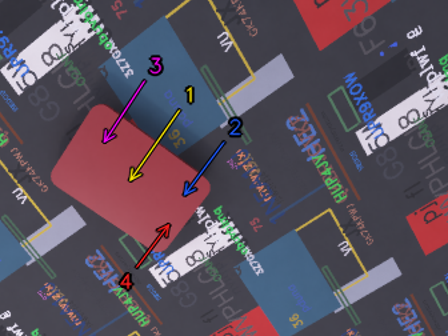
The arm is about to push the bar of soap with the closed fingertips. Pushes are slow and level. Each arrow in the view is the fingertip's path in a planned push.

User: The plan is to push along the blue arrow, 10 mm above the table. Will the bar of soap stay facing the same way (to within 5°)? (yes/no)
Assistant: no
